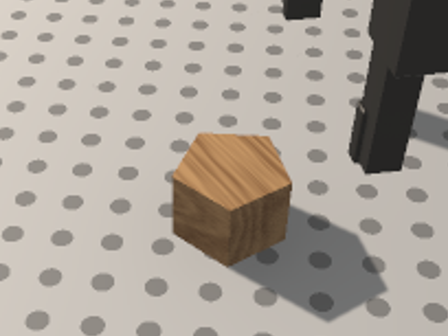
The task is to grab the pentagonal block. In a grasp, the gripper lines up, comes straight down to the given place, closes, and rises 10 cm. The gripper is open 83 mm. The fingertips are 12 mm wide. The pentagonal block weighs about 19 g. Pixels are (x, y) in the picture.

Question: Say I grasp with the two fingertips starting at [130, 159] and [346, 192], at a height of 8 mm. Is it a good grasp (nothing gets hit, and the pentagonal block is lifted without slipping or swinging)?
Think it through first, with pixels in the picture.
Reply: Way in: clear.
The fingers overlap it by 20 mm from their tips.
Width at the pads: 29 mm
Once gripped, the pads press on it about 20° from head-on.
Weight: about 19 g
Center of mass: [230, 195], 16 mm horizontally from the middle of where it's gripped
The pads can hold that.
Answer: Yes.
